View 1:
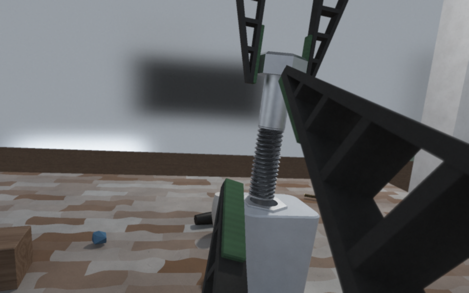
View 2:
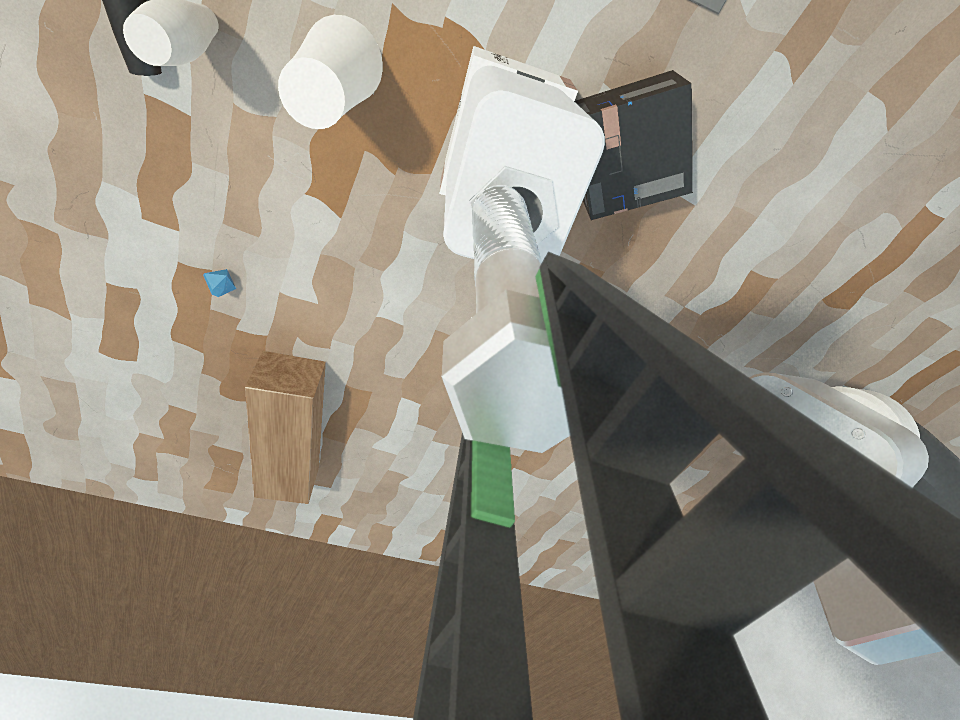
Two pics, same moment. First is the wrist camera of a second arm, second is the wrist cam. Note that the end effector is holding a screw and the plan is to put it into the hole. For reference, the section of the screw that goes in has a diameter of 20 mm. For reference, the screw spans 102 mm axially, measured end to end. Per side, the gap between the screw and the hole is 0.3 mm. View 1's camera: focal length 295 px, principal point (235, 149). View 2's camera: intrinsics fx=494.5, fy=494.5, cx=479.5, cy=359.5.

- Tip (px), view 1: (261, 196)
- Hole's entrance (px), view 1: (263, 201)
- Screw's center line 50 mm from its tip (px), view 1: (270, 130)
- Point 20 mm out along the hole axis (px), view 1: (268, 174)
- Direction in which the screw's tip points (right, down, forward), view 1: [-0.13, 0.98, 0.17]
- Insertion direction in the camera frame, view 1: [-0.15, 0.98, 0.17]
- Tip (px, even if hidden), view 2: (498, 211)
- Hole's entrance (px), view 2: (514, 214)
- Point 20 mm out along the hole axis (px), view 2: (520, 236)
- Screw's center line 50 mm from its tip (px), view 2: (509, 277)
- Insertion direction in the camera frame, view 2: [-0.04, -0.59, 0.80]
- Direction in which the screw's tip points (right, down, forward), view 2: [-0.03, -0.61, 0.79]
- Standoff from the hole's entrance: 1 mm
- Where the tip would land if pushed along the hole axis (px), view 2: (498, 209)
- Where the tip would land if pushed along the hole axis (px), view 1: (260, 198)
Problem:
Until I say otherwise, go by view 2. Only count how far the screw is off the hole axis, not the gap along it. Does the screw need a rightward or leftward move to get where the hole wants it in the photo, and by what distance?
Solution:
Rightward, 5 mm
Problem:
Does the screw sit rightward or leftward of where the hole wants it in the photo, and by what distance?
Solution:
Leftward, 5 mm
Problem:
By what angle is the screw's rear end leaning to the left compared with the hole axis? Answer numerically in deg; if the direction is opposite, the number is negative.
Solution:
1
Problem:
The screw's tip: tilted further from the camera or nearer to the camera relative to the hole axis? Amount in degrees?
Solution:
Nearer, 1°
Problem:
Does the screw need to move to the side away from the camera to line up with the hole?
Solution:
Yes
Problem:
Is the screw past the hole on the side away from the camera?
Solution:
No
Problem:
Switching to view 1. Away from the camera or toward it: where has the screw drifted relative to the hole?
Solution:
Away from it
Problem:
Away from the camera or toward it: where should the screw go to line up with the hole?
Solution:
Toward it
